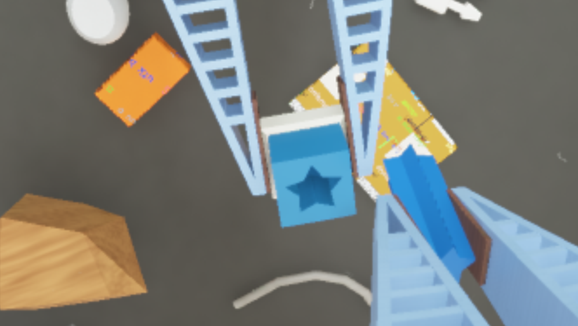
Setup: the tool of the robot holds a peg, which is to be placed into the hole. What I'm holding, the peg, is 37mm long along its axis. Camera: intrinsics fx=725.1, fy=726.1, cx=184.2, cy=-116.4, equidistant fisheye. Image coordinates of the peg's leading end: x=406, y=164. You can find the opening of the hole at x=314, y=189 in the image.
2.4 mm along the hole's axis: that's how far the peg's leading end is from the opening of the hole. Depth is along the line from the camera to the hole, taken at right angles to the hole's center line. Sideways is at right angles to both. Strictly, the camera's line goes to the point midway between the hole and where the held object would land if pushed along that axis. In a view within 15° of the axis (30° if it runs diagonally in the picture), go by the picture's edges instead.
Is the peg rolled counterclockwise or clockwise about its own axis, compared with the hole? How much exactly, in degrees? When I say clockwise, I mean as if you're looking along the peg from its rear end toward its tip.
Clockwise, 11°
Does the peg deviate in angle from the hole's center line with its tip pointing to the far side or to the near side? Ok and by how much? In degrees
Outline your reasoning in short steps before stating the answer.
If it were straight, the peg would be seen about 35° from end-on
It's seen about 43° from end-on
Its rear end leans 43 - 35 = 8° to the far side, so its tip points to the near side
Final answer: Near side, 8°
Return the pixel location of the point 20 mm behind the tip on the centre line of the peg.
x=426, y=217
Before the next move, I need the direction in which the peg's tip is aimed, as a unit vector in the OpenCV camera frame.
[0.01, -0.30, 0.95]
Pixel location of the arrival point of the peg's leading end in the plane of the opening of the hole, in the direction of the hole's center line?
x=404, y=159
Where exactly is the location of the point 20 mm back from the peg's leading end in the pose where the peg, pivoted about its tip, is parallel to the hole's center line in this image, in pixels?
x=425, y=207
